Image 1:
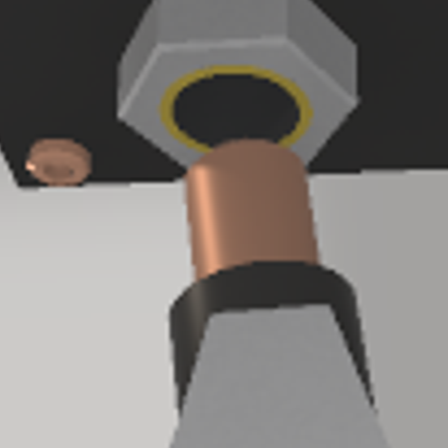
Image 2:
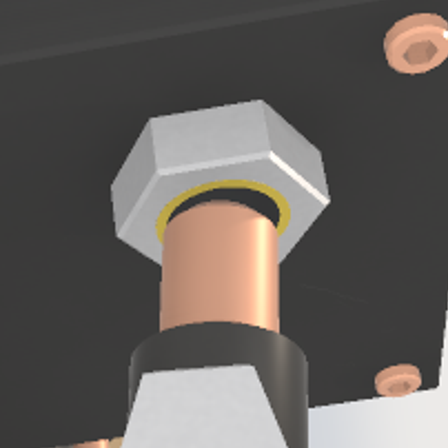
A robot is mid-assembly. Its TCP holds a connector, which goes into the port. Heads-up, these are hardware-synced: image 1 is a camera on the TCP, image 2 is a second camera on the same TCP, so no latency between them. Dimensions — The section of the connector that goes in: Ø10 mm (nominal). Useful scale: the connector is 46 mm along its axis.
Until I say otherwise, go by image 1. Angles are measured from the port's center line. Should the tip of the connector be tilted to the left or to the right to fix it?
The tip should be tilted to the right.
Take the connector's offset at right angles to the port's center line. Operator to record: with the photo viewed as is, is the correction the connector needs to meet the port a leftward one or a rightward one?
Leftward
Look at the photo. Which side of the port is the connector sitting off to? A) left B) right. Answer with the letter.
B
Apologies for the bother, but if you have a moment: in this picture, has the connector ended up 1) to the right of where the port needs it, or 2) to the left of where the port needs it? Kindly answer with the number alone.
1
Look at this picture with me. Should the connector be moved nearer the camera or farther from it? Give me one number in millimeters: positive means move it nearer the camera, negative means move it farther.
+3.4 mm
